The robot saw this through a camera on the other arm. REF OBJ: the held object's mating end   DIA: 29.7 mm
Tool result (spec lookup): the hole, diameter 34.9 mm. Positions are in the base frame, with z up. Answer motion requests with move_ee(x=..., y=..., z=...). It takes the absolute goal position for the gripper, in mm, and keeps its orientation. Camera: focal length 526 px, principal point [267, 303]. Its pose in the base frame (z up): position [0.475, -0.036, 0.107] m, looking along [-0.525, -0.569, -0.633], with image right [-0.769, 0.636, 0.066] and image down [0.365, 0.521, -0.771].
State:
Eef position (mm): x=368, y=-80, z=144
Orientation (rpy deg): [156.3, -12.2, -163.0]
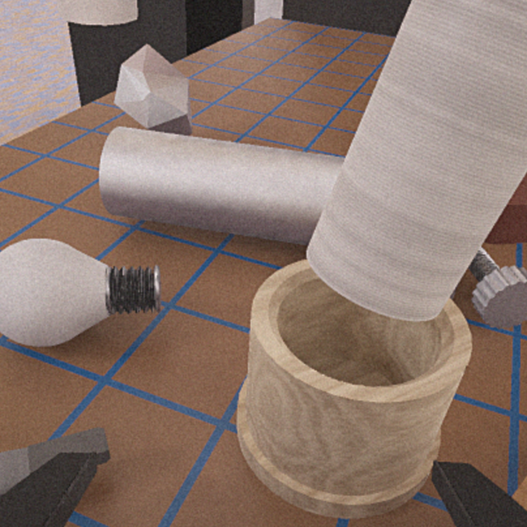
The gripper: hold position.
move_ee(x=368, y=-80, z=144)
